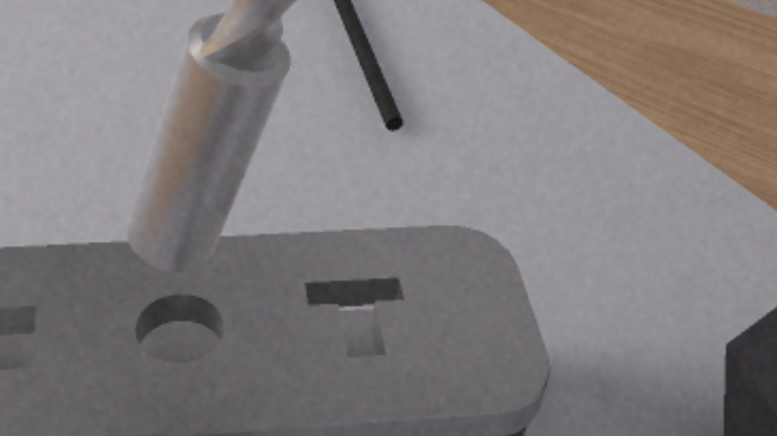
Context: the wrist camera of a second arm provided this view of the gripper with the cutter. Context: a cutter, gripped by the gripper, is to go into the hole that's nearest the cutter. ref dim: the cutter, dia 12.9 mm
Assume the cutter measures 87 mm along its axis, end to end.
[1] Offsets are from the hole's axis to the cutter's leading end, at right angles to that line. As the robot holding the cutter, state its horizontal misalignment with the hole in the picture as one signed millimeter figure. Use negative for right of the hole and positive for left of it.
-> +1.2 mm

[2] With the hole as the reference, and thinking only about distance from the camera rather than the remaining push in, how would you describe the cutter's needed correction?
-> Further from the camera

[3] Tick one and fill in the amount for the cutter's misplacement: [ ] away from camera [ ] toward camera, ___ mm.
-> Toward camera, 3.6 mm

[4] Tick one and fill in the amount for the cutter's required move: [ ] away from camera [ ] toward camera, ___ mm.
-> Away from camera, 3.6 mm

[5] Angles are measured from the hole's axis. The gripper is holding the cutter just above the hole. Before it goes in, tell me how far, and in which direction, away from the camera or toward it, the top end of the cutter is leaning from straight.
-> 6 degrees, toward the camera

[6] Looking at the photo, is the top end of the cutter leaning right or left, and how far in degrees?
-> Right, 14°
